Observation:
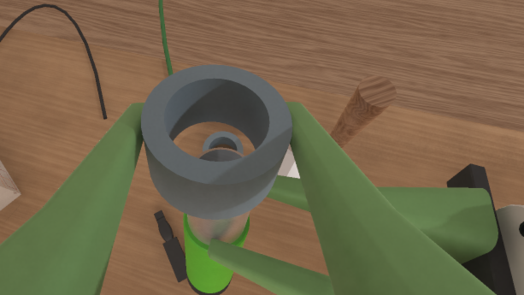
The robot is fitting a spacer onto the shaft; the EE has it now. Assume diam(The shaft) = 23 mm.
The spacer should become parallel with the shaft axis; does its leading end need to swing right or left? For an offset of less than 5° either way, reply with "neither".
neither
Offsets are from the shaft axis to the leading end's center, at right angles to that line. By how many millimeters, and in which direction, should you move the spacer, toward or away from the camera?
1 mm toward the camera
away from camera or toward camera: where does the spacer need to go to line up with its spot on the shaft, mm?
toward camera, 1 mm
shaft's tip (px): (222, 175)
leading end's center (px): (212, 157)
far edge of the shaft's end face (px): (225, 149)
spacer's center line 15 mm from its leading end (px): (215, 126)
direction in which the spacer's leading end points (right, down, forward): [-0.03, 0.65, 0.76]
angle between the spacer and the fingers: 69.5°
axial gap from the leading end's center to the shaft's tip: 9 mm
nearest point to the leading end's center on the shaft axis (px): (224, 160)
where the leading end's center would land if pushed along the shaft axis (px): (211, 172)
